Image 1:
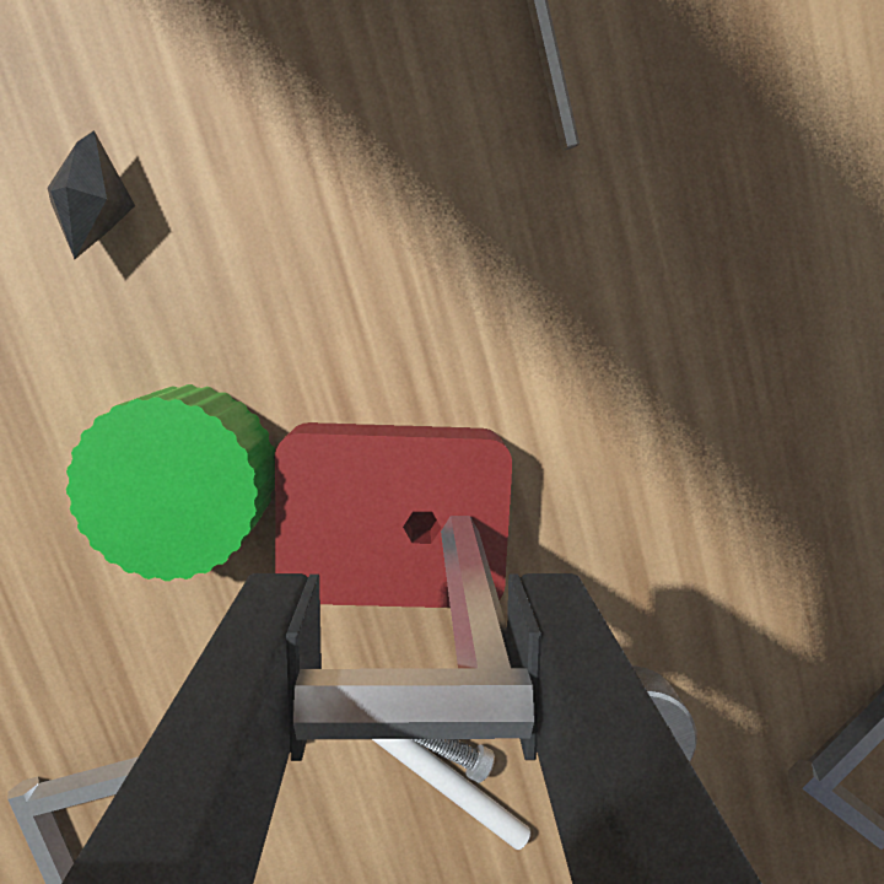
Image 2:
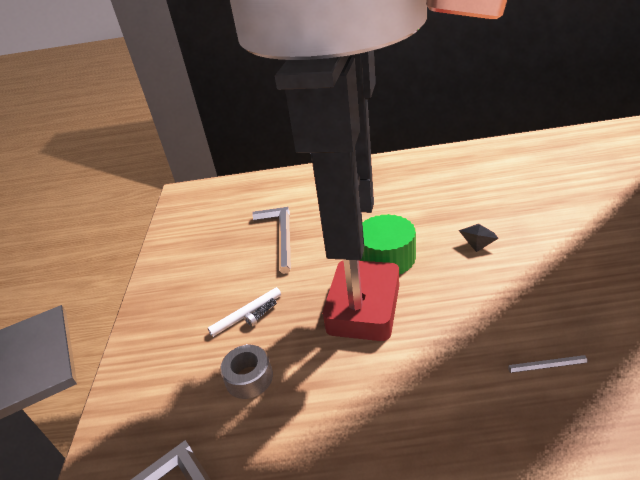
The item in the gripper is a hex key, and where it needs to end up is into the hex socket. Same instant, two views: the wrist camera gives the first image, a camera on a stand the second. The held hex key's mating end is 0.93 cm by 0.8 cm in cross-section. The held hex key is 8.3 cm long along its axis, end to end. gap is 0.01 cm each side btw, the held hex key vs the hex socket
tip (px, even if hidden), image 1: (459, 530)
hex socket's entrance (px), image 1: (422, 527)
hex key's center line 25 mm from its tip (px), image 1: (467, 567)
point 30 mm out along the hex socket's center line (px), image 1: (423, 571)
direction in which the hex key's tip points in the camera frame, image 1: [-0.02, -0.20, 0.98]
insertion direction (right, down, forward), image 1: [-0.02, -0.19, 0.98]
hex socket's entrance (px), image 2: (359, 296)
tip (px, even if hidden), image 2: (356, 305)
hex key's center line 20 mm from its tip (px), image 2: (353, 283)
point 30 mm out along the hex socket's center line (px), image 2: (355, 262)
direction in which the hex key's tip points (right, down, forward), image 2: [0.12, 0.78, 0.61]
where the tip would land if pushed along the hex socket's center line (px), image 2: (356, 307)
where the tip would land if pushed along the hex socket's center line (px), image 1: (459, 529)
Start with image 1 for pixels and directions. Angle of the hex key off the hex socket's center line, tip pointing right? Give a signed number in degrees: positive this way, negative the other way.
0
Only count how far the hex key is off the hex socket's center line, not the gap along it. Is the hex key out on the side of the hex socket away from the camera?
Yes
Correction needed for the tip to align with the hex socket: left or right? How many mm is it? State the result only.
9.1 mm left
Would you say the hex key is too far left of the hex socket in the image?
No
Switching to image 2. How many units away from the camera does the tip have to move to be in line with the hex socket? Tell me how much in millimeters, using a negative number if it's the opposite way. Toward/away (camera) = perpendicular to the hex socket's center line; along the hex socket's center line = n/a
8.9
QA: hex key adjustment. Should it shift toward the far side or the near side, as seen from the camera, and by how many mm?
Far side, 8.9 mm
